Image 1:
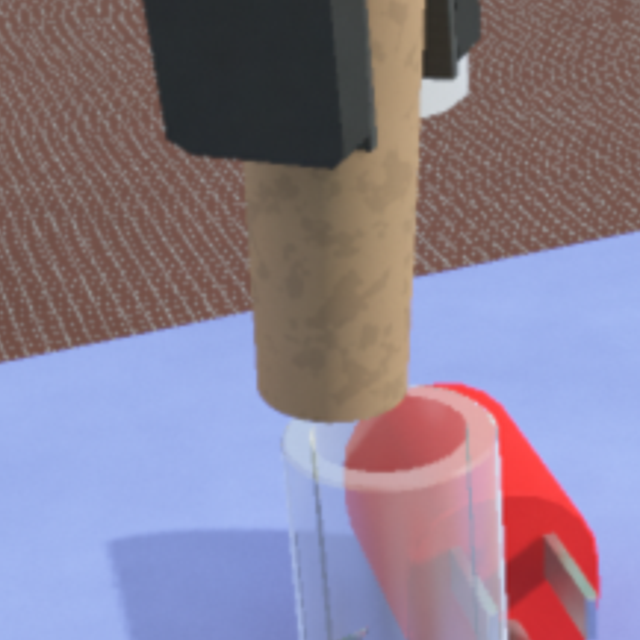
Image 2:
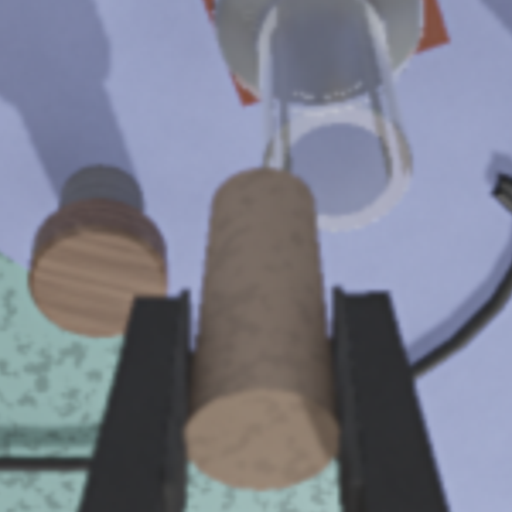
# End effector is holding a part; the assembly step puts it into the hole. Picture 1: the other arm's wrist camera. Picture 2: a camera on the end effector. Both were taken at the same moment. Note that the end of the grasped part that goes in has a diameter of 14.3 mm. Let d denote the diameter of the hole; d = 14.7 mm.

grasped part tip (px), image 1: [332, 384]
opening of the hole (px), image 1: [388, 432]
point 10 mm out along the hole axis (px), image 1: [382, 336]
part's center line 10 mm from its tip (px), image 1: [331, 283]
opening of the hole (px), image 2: [337, 170]
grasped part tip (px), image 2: [263, 208]
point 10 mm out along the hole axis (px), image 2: [342, 207]
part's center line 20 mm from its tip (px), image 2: [262, 306]
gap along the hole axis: 10 mm
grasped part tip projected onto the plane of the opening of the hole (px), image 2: [262, 170]
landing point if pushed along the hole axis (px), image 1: [340, 483]
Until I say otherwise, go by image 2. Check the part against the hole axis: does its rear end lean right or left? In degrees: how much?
0.7° left
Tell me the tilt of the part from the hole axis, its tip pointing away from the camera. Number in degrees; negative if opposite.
-4.3
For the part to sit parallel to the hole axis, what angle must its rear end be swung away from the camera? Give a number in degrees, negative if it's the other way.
-4.3
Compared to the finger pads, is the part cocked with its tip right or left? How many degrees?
0.4° right
